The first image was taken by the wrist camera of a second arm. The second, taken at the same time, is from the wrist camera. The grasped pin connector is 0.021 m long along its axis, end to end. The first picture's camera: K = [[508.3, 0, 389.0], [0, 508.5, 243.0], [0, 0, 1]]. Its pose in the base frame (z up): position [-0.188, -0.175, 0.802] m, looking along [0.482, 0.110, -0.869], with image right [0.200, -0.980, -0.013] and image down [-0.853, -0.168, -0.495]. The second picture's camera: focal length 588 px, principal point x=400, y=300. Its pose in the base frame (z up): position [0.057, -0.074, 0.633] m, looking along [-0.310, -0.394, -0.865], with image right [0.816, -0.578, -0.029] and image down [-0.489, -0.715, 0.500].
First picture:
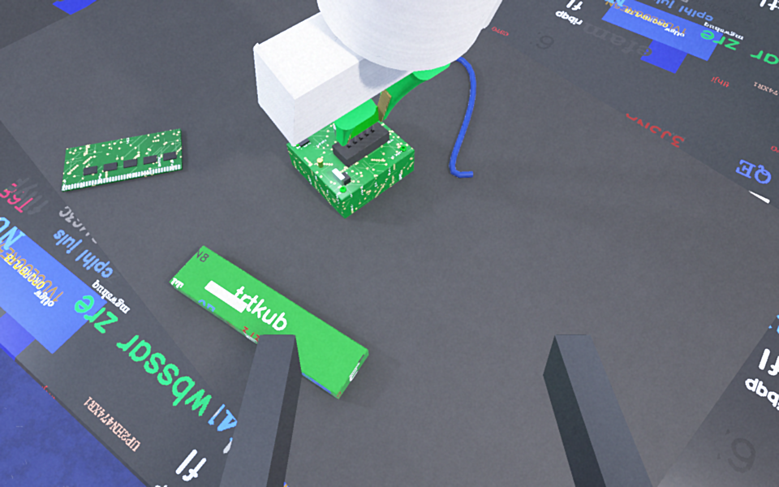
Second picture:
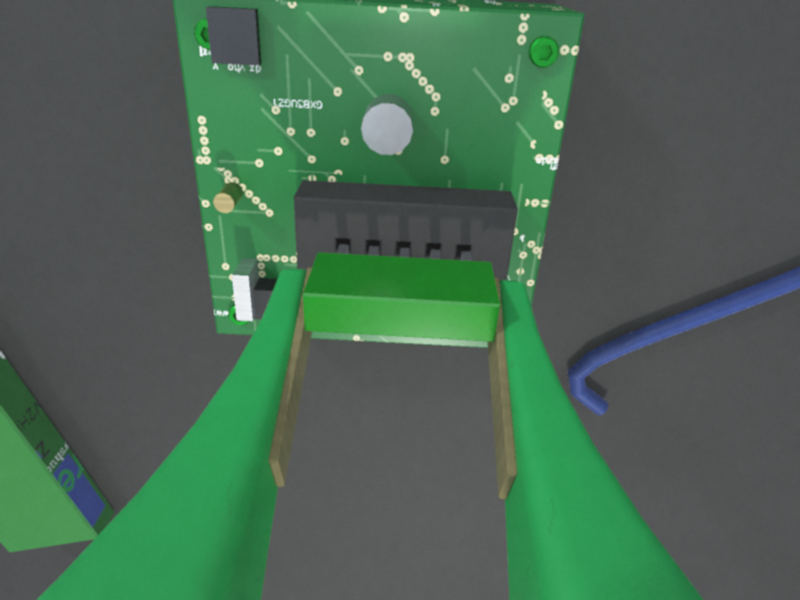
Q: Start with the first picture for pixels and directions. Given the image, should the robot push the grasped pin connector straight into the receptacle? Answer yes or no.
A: Yes. It's lined up and straight, so guide it straight in.
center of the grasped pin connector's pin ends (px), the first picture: x=361, y=136
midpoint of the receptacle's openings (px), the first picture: x=360, y=138
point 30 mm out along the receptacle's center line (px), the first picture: x=357, y=105
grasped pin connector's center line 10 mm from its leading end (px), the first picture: x=360, y=126
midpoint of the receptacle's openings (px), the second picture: x=403, y=248
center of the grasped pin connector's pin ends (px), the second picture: x=404, y=252
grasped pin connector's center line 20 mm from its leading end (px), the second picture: x=400, y=314
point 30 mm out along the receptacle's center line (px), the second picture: x=397, y=351
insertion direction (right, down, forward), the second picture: [0.03, -0.50, 0.87]
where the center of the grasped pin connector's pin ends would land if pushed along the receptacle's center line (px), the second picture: x=404, y=249
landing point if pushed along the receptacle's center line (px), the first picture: x=361, y=138
